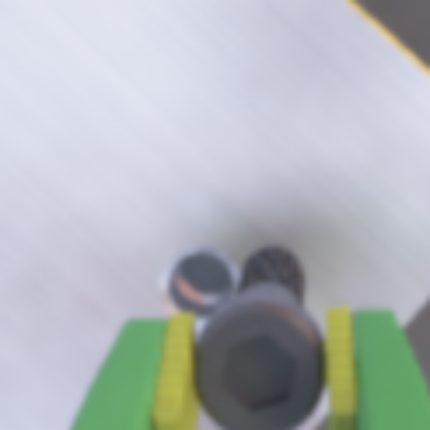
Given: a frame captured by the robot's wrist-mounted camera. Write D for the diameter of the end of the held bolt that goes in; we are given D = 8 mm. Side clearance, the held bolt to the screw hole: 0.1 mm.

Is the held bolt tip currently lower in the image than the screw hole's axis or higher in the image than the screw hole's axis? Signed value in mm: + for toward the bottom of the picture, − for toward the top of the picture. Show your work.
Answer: Leading end at (273, 278), screw hole at (200, 287)
Gap along the axis ≈ 0.8 mm
Pushed straight in, it lands at (273, 277)
Its miss has a component of 10.8 px toward the top of the picture
Scale that way ≈ 8.33 px/mm
Offset = 10.8 / 8.33 = 1.3 mm
So: -1.3
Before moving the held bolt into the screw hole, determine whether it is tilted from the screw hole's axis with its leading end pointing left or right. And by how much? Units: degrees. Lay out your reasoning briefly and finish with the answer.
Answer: Leading end at (273, 278)
30 mm back along its center line: (265, 329)
If it were straight, that would be at (265, 329)
The difference has a component of 0.0 px left
At about 9.78 px/mm, that's 0.0 / 9.78 = 0.0 mm
Its back end leans asin(0.0 / 30) = 0° that way
So: 0 deg
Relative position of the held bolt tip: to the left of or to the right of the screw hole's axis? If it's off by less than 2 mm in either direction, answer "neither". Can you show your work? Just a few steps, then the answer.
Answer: Leading end at (273, 278), screw hole at (200, 287)
Gap along the axis ≈ 0.8 mm
Pushed straight in, it lands at (273, 277)
Its miss has a component of 72.7 px right
Scale that way ≈ 8.16 px/mm
Offset = 72.7 / 8.16 = 8.9 mm
So: right
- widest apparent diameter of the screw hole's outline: 68 px
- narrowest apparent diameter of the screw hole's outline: 66 px
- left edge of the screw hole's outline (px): (167, 287)
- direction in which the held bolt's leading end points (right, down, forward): [0.03, 0.09, 1.00]
